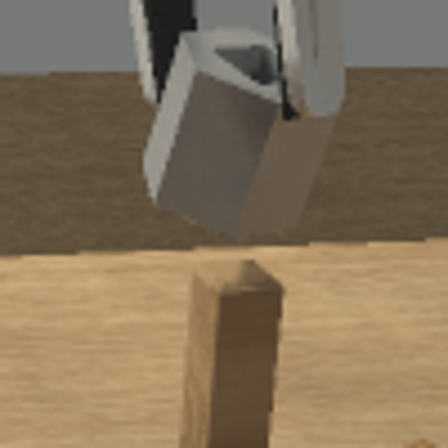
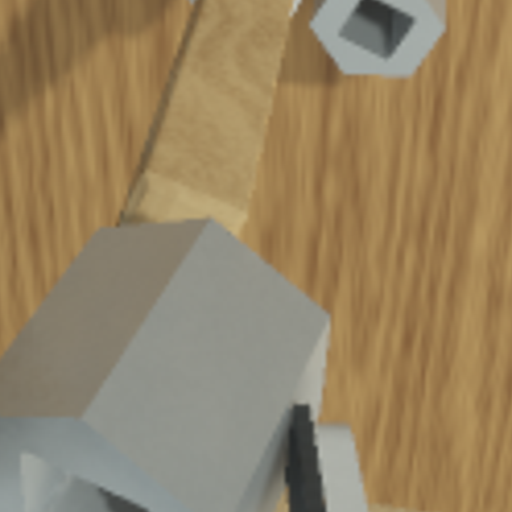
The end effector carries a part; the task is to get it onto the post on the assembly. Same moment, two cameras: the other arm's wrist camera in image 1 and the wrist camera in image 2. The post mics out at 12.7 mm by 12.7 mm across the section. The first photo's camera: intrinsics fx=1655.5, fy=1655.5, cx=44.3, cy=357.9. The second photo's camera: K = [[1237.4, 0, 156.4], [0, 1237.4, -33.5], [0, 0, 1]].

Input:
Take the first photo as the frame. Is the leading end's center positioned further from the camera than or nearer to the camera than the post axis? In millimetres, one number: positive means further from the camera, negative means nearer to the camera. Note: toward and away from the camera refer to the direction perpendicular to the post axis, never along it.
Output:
+4

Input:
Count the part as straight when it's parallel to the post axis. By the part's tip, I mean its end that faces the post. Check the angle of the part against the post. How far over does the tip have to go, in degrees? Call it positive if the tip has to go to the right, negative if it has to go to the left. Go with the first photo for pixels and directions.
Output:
+13°

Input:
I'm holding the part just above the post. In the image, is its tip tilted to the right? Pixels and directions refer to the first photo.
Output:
No

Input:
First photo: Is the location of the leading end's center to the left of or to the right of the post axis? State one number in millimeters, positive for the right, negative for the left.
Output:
-5

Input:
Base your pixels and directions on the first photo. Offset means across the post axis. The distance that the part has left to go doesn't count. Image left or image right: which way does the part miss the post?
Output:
Image left

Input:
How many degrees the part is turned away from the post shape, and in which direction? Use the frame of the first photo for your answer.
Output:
19° counterclockwise

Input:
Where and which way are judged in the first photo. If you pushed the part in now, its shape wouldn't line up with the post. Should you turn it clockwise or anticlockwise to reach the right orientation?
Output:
Turn it clockwise.

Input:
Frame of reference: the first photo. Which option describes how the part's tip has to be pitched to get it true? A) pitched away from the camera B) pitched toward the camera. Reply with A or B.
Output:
B

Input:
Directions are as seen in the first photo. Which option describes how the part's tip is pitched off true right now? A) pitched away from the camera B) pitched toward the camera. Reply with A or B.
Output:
A
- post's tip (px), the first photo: (238, 271)
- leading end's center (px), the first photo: (217, 197)
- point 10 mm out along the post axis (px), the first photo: (243, 217)
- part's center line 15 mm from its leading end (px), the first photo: (242, 121)
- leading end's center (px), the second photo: (209, 318)
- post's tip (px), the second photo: (175, 236)
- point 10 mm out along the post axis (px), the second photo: (156, 299)
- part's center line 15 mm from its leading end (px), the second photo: (142, 430)
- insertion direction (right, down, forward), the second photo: [0.21, -0.49, 0.85]
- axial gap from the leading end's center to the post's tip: 12 mm
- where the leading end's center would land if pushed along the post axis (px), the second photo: (227, 239)
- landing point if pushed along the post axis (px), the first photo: (212, 262)

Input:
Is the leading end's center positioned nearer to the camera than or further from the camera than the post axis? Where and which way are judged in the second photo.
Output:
nearer

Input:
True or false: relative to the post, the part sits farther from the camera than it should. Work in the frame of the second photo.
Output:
False

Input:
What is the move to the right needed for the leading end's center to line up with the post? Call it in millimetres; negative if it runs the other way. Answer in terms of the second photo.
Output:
-6
